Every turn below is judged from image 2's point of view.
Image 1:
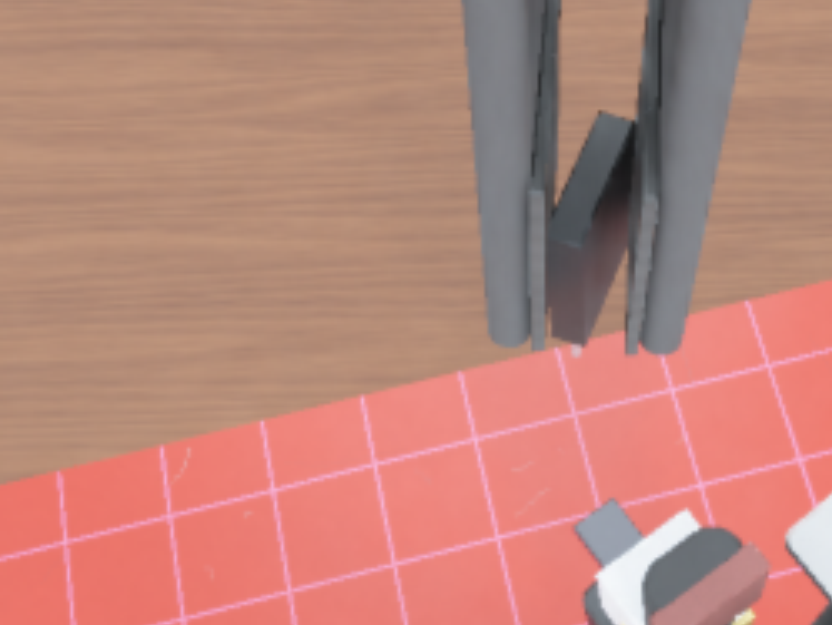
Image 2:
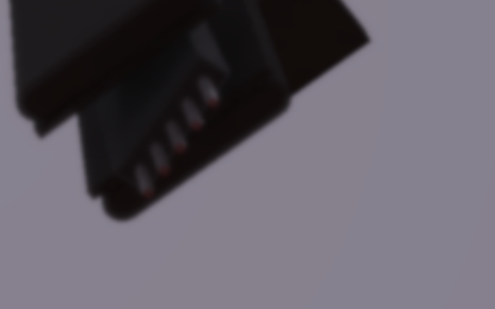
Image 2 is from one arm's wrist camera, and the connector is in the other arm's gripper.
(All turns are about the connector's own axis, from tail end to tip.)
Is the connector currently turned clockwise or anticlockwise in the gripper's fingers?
anticlockwise
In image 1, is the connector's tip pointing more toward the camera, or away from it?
away
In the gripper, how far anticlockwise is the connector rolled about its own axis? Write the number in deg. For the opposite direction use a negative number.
+18
